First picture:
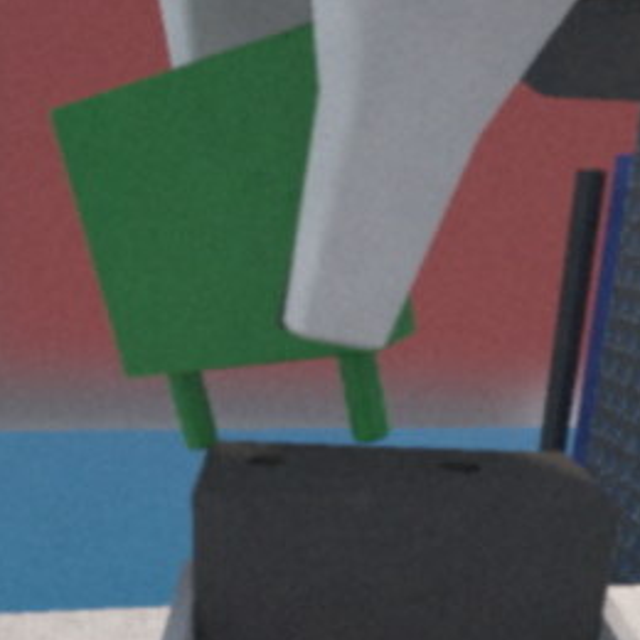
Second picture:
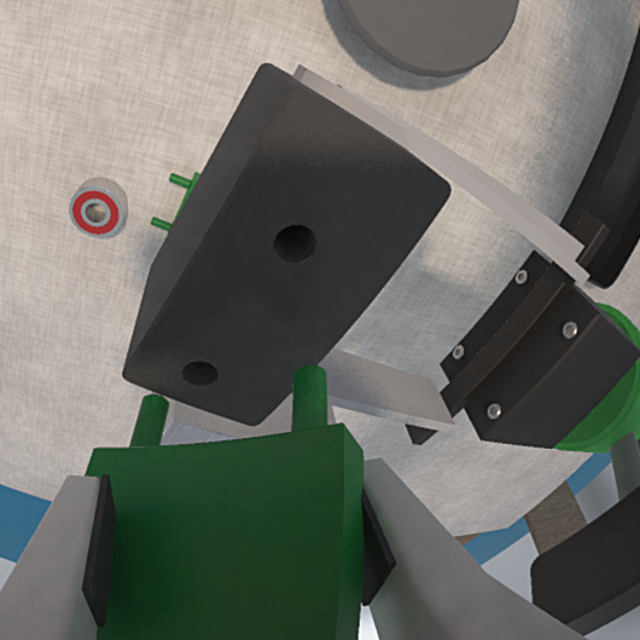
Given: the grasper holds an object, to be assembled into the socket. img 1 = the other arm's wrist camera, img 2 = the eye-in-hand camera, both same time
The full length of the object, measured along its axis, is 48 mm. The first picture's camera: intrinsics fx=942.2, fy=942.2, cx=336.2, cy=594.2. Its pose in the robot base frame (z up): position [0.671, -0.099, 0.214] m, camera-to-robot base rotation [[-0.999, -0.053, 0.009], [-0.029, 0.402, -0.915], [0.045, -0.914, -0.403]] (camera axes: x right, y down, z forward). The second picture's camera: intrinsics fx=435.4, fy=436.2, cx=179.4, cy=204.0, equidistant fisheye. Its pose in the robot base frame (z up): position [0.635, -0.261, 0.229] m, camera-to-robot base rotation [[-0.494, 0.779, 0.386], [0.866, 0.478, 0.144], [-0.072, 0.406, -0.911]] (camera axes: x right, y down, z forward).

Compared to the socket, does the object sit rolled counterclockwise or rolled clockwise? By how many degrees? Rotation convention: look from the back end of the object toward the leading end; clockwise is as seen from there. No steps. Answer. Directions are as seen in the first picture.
clockwise, 32°
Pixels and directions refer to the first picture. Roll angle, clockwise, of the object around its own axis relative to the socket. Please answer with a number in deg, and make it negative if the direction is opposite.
32
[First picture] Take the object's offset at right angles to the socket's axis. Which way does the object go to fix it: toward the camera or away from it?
Away from the camera, 4.3 mm.
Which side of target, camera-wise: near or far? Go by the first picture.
Near.
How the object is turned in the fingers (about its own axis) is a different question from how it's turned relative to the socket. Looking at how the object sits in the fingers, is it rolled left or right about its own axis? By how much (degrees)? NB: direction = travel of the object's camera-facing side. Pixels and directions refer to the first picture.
right, 33°
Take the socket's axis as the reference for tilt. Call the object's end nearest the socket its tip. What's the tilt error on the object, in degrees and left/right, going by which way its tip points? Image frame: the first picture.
14° right
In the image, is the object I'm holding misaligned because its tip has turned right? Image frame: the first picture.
Yes
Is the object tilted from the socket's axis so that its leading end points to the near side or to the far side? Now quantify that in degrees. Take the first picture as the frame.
0°
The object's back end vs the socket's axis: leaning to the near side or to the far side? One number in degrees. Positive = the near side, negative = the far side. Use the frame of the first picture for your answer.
0
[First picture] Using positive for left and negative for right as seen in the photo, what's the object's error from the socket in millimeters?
+11.9 mm
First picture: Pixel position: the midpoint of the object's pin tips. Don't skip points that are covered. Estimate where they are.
[282, 443]
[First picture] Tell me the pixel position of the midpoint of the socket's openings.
[364, 463]
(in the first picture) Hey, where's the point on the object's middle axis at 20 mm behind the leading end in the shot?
[249, 299]
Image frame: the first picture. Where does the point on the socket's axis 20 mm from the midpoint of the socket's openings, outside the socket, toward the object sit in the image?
[372, 324]
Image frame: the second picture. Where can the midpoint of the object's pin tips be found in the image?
[226, 388]
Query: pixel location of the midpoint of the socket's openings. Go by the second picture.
[243, 317]
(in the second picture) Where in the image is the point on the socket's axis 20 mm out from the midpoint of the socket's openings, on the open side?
[248, 418]
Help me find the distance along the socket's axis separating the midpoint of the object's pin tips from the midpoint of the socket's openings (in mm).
3.6 mm
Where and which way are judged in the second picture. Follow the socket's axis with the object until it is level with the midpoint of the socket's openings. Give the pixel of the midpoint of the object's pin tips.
[226, 373]
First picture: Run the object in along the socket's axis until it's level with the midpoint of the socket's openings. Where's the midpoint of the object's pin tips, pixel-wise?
[282, 468]
